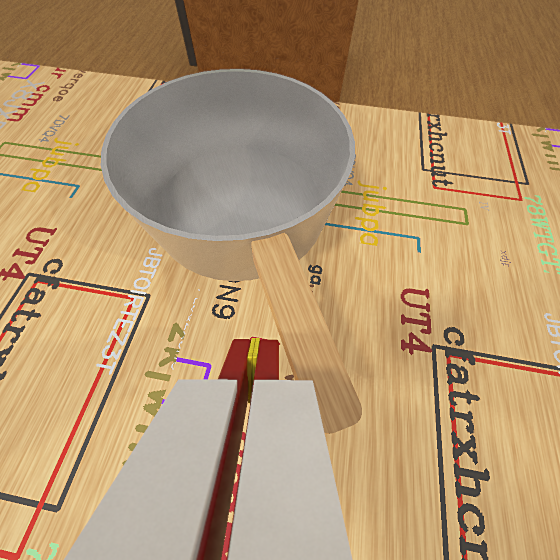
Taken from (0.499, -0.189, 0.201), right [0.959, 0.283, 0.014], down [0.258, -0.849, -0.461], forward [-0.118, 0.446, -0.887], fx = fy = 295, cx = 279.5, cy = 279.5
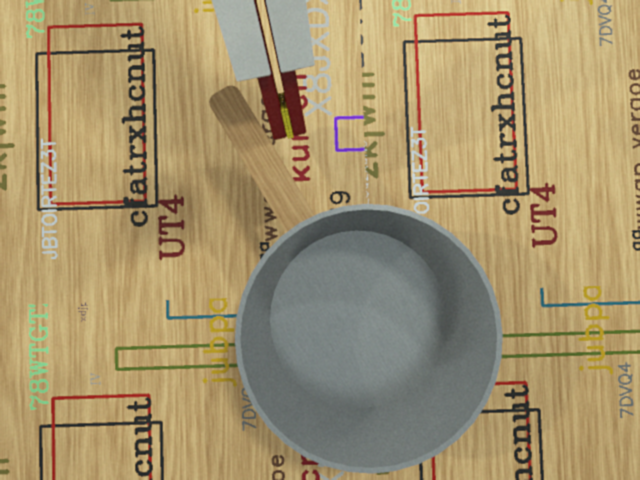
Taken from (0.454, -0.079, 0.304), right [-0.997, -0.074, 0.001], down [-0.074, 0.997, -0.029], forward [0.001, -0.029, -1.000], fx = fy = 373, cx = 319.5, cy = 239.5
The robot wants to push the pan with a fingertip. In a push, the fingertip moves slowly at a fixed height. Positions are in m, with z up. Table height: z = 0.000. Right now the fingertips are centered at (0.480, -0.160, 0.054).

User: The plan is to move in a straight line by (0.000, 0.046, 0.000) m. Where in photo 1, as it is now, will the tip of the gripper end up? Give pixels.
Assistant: (282, 279)

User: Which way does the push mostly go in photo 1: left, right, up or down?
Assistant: up

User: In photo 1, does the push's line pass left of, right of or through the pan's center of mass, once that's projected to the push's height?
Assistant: Right of it

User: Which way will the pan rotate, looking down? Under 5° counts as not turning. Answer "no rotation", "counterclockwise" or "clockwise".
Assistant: counterclockwise

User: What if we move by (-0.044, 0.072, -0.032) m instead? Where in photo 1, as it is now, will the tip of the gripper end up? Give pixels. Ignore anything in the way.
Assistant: (232, 254)

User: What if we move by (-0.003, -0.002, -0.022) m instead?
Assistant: (252, 368)

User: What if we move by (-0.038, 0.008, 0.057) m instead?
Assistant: (150, 268)

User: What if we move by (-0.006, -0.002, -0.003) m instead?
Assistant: (243, 360)

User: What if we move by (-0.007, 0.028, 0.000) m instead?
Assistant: (259, 304)

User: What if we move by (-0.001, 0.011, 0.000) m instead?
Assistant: (261, 336)

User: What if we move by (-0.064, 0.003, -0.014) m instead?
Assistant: (152, 326)

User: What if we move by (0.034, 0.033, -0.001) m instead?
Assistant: (335, 317)
